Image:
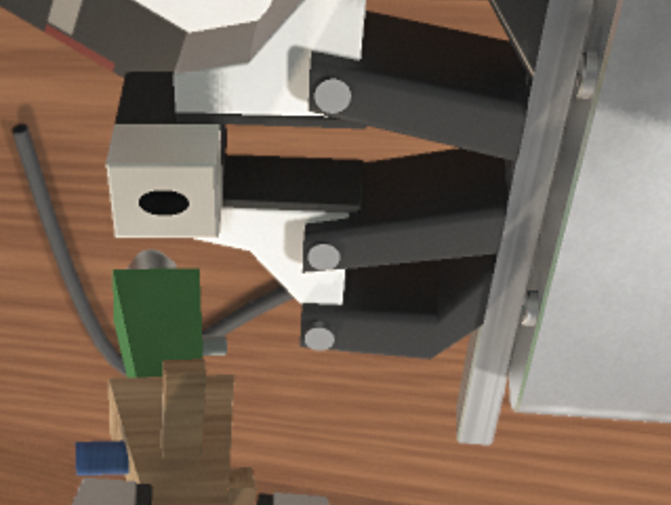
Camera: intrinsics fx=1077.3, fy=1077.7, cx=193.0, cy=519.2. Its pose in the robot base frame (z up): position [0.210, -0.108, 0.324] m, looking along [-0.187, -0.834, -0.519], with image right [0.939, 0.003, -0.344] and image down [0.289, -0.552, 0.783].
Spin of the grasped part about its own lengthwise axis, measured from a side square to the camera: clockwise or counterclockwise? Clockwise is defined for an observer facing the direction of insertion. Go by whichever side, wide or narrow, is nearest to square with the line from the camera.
clockwise

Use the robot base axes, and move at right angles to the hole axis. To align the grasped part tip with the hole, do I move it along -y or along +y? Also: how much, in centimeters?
+y, 0.4 cm

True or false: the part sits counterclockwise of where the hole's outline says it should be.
False.

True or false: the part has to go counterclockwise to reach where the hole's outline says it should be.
True.

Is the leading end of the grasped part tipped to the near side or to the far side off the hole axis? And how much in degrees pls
far side, 5°

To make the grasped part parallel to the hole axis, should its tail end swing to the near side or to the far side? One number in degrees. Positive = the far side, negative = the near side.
5

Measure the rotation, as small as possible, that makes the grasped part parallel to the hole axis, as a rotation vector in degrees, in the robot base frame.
[4, -10, 0]

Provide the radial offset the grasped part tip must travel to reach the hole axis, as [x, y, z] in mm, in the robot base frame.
[1.0, 3.6, -0.7]

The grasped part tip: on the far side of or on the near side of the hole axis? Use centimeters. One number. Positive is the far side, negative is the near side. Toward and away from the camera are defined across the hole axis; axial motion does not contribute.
0.4

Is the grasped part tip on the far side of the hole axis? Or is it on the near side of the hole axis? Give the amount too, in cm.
far side, 0.4 cm

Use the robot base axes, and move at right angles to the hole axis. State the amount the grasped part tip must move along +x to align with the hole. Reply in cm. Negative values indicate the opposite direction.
0.1

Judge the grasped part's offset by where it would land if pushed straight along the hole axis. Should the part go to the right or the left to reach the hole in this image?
The right

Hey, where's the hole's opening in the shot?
[163, 203]

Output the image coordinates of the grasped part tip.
[150, 256]

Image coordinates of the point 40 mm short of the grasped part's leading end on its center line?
[179, 465]

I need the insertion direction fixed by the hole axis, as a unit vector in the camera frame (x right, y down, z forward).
[0.07, -0.77, 0.64]

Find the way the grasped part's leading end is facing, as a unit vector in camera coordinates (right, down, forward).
[-0.10, -0.72, 0.69]

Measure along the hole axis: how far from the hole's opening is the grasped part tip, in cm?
0.7 cm

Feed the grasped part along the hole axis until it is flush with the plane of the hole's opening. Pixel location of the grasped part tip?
[155, 225]

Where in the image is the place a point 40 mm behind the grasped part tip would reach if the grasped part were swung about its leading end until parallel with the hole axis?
[115, 484]
